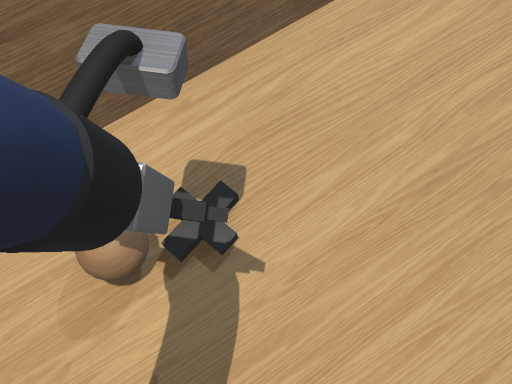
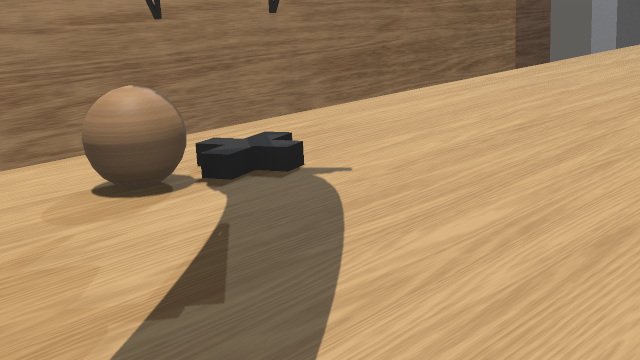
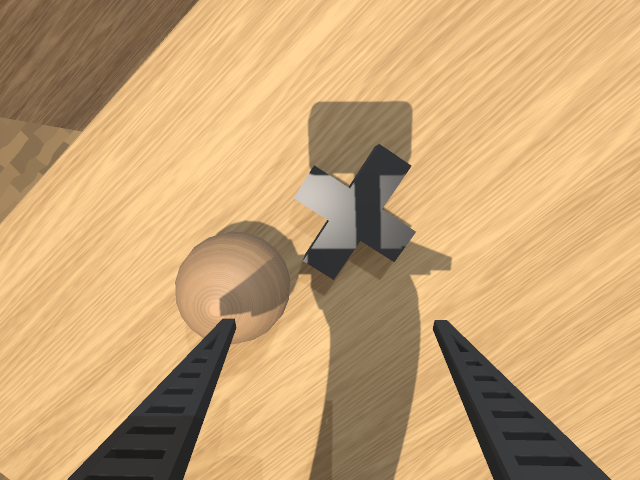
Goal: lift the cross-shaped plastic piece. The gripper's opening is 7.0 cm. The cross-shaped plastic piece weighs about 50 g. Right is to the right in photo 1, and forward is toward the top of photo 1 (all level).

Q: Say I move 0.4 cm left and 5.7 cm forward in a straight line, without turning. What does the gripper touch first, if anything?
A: Nothing
